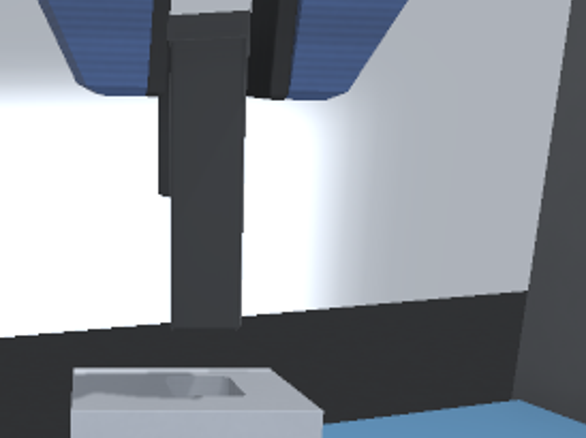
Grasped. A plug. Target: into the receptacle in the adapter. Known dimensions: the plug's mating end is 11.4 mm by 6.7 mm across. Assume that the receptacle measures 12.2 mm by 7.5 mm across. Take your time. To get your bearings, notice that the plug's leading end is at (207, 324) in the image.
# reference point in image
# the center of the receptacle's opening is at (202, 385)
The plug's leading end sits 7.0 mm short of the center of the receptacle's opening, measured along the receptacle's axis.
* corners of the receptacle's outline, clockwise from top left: (162, 376), (228, 376), (247, 396), (173, 396)
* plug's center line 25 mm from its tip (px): (210, 59)
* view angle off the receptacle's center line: 80°
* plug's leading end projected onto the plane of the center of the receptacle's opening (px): (204, 391)
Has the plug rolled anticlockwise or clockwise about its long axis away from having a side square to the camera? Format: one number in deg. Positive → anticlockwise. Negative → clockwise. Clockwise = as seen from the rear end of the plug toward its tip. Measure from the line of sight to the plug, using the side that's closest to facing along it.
-3
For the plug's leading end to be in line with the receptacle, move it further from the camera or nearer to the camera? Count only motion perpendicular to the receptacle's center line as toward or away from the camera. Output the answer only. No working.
further
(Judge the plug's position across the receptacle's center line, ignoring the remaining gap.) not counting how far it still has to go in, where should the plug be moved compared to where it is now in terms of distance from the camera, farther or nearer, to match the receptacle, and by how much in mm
farther, 3.3 mm
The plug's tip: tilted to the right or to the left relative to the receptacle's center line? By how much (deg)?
right, 1°
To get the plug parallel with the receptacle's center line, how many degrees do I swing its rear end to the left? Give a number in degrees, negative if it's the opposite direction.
-1
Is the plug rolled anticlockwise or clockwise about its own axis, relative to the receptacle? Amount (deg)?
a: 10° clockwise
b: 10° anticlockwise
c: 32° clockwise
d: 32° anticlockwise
a
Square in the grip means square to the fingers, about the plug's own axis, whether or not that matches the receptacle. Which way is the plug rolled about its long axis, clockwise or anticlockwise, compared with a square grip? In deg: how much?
clockwise, 16°
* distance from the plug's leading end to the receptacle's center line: 3.3 mm
